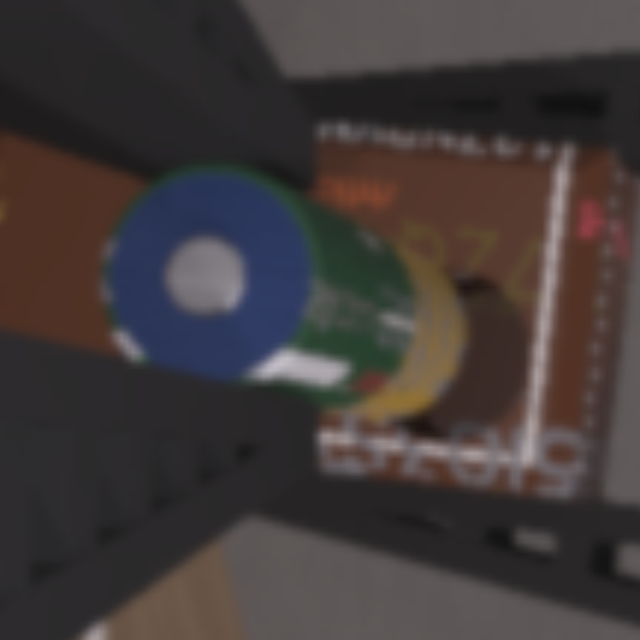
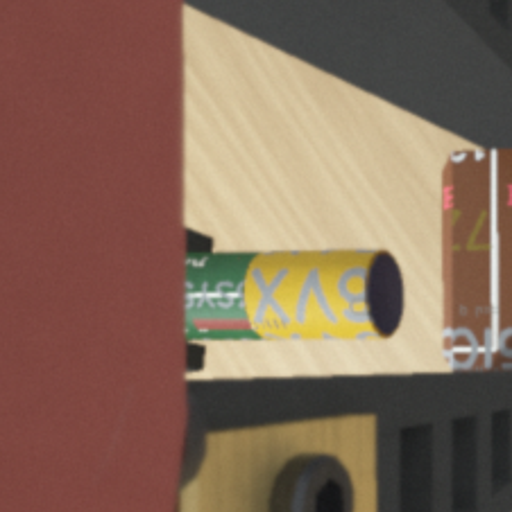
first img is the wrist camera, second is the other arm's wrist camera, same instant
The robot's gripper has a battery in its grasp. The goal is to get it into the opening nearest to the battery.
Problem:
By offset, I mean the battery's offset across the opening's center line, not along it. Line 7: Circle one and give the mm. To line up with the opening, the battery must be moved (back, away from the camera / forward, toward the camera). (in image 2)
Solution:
Forward, toward the camera, 2.8 mm
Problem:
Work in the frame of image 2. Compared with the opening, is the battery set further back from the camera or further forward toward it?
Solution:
Further back
